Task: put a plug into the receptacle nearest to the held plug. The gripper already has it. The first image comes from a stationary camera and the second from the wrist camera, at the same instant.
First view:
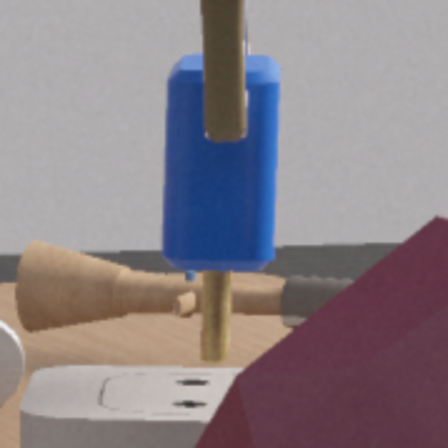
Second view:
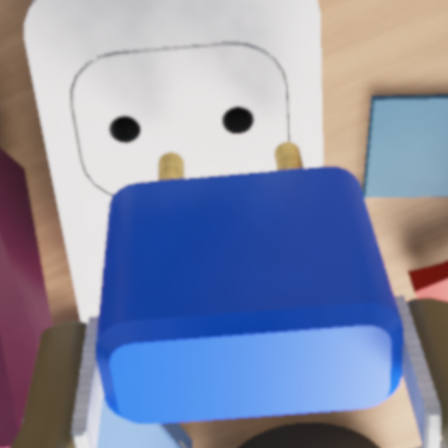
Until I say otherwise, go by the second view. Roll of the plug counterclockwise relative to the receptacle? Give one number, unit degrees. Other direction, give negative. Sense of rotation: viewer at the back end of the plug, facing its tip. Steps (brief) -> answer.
Across its tip, its midline runs from [158, 162] to [299, 150]
Matched to the receptacle, that would run from [158, 162] to [299, 150]
So it's rolled about 0°
So: 0

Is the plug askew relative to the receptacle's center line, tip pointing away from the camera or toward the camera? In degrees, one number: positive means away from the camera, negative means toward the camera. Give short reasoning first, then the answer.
If it were straight, the plug would be seen about 32° from end-on
It's seen about 33° from end-on
Its back end leans 33 - 32 = 1° away from the camera, so its tip points toward the camera
So: -1

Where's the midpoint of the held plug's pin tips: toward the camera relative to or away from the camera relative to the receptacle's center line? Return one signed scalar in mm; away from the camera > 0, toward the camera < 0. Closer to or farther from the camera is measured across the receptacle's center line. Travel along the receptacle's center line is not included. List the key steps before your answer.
The second view: tip at [228, 156], receptacle at [181, 124]
The first view: tip at [215, 353], receptacle at [191, 393]
Let g be the gap along the axis, d the offset away from the second view's camera, and s the offset to the right in the second view
s ≈ 7.7 mm
In the second view it looks 5.0 mm out along the axis: 0.5 g + 0.87 d - 0.04 s = 5.0
In the first view it looks 6.7 mm out along the axis: 0.98 g - 0.02 d + 0.19 s = 6.7
Solving: g = 5.4 mm, d = 3.0 mm
So: 3.0

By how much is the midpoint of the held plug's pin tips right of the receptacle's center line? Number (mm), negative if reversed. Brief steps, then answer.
Tip at [228, 156], receptacle at [181, 124]
Gap along the axis ≈ 5.4 mm
Pushed straight in, it lands at [227, 139]
Its miss has a component of 46.0 px right
Scale that way ≈ 5.95 px/mm
Offset = 46.0 / 5.95 = 7.7 mm
So: 7.7

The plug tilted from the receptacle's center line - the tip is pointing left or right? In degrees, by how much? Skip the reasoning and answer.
left, 1°

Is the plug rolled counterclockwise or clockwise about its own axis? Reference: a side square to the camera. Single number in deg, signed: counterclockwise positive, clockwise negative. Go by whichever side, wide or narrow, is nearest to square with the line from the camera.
-1
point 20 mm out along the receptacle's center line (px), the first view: [192, 273]
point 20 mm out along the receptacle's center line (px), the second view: [180, 191]
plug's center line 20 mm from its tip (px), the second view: [236, 230]
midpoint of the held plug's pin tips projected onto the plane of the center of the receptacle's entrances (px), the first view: [214, 385]

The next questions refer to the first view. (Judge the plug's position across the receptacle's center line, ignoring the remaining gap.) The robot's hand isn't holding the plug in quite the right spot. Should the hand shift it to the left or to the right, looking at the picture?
It should shift it to the left.

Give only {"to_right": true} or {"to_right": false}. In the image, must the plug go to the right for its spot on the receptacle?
{"to_right": false}
